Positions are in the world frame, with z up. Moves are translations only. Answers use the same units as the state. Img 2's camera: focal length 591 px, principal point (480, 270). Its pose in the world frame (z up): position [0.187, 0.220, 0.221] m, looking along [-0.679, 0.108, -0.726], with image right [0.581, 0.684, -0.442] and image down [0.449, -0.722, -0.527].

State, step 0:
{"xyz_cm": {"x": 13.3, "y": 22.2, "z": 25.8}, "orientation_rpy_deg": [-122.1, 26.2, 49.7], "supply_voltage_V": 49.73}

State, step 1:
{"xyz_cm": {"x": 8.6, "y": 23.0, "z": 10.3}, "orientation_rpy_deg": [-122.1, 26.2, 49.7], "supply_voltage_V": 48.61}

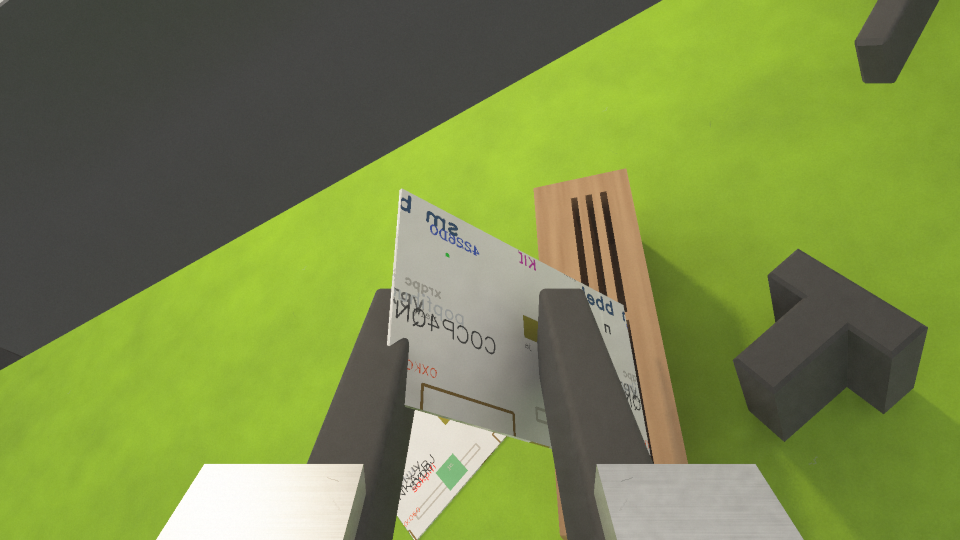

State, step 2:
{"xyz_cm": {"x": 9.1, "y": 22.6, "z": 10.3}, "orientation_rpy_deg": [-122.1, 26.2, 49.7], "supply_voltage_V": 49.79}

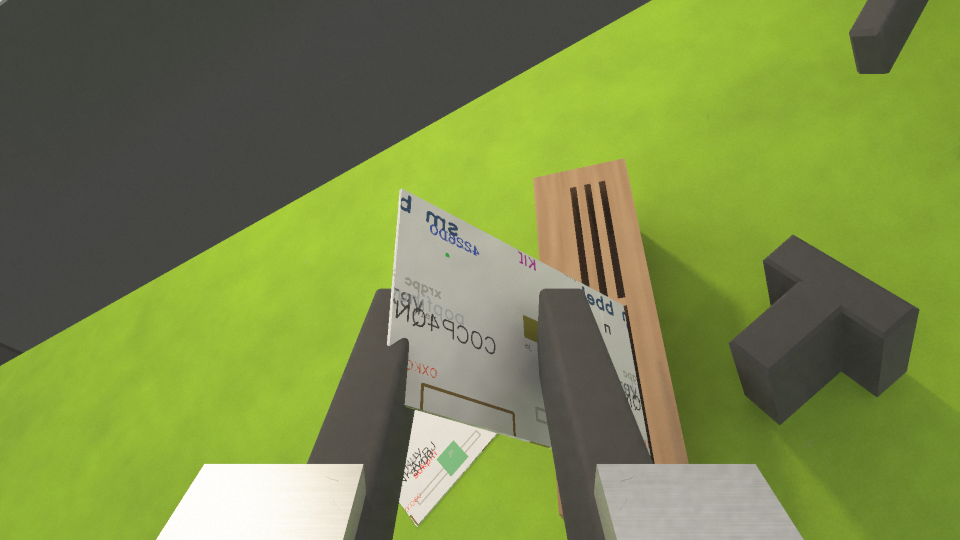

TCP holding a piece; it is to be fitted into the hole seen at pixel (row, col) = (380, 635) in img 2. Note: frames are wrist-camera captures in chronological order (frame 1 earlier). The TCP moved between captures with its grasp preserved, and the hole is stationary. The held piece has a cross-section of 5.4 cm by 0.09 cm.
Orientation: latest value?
[-122.1, 26.2, 49.7]
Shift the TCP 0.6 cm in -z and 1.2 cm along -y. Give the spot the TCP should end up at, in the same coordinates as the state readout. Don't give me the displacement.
{"x": 9.1, "y": 21.4, "z": 9.7}
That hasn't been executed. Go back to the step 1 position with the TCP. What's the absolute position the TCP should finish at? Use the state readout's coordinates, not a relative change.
{"x": 8.6, "y": 23.0, "z": 10.3}
